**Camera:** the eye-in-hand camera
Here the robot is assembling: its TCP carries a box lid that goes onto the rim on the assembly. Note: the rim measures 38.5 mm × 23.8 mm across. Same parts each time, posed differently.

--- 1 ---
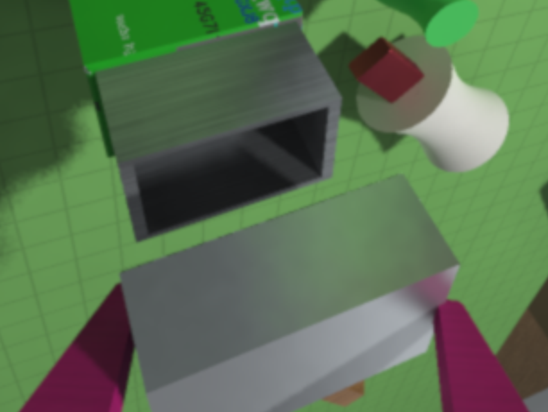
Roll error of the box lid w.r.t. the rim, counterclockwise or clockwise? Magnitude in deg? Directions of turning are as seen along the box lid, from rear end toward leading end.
0°
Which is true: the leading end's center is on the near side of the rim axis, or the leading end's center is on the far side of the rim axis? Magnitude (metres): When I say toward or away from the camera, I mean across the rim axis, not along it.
Far side, 0.002 m
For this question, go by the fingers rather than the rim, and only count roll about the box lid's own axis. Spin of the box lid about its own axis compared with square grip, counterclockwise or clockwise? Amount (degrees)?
0°
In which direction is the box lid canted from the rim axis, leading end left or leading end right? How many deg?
Left, 1°
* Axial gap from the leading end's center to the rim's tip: 0.018 m

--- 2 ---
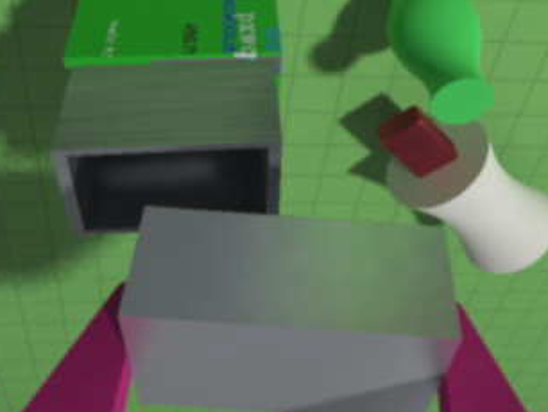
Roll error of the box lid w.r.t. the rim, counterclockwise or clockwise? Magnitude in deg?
Clockwise, 1°
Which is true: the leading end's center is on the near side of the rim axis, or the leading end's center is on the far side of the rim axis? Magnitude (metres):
Near side, 0.002 m
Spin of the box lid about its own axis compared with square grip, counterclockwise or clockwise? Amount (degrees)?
Clockwise, 1°
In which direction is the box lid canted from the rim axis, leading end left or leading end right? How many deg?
Right, 8°
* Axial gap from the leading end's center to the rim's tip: 0.017 m
